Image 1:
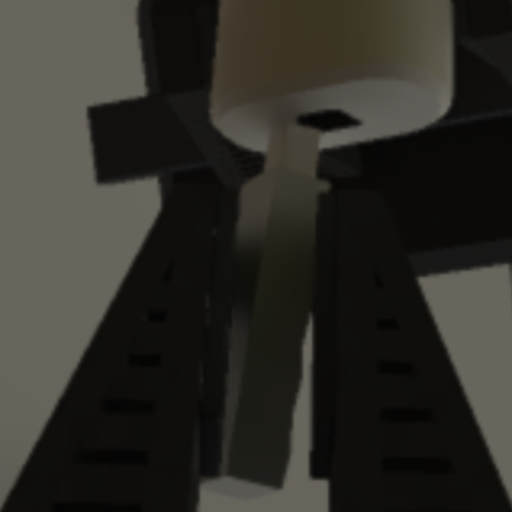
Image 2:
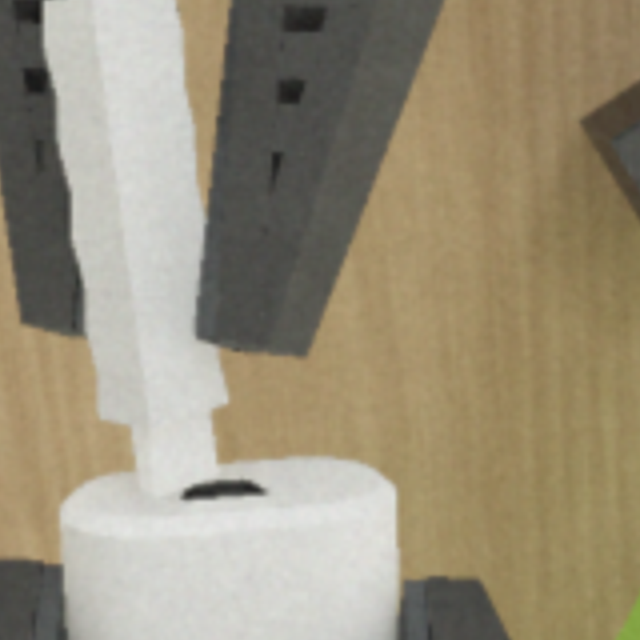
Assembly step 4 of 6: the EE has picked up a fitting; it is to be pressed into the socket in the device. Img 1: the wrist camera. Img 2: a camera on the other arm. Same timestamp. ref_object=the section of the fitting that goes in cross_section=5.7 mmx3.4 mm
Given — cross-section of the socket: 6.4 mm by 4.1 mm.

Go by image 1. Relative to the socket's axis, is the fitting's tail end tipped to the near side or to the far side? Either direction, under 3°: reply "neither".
neither
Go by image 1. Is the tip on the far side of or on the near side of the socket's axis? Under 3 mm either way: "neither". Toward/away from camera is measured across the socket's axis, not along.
neither
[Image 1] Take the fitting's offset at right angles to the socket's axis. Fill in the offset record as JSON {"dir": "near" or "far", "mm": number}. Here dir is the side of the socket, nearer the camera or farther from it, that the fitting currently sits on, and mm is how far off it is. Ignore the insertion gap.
{"dir": "far", "mm": 1.7}
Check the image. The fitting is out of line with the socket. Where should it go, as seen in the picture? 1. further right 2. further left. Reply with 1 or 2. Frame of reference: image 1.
1
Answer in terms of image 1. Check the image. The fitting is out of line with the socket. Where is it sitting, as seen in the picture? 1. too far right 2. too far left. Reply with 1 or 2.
2
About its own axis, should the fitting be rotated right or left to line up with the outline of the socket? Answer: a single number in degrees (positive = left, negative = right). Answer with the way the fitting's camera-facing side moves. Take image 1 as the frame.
-32
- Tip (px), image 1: x=293, y=134
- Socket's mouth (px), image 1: x=325, y=121
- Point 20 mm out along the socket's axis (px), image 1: x=315, y=321
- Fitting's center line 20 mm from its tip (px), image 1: x=261, y=334
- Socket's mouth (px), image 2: x=222, y=489
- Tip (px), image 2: x=174, y=483
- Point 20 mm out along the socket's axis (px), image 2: x=212, y=208
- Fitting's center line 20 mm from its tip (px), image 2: x=135, y=201
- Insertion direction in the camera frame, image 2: [0.01, 0.96, 0.28]
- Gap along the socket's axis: 0.8 mm
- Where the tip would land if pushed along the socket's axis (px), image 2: x=174, y=493
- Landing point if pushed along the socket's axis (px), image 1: x=293, y=127
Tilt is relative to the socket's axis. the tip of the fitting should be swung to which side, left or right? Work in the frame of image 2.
left
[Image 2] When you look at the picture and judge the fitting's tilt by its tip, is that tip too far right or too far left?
The tip is too far right.
